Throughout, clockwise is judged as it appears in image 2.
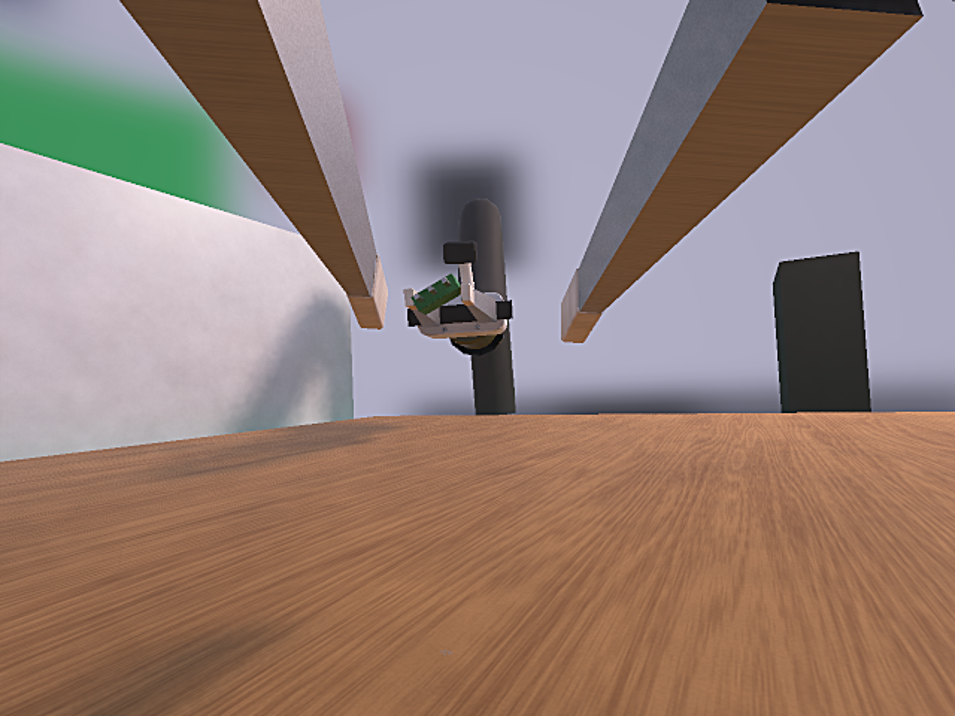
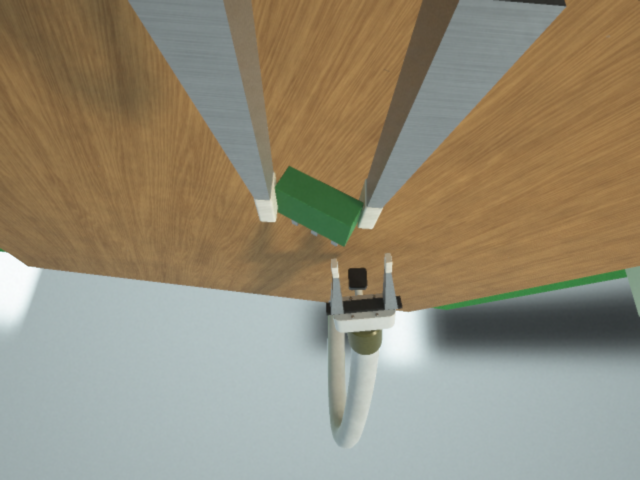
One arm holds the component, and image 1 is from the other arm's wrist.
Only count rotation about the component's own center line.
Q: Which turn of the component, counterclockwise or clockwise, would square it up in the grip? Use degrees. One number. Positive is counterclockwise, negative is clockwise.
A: 25
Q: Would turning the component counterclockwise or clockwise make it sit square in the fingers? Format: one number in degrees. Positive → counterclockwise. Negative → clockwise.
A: 25
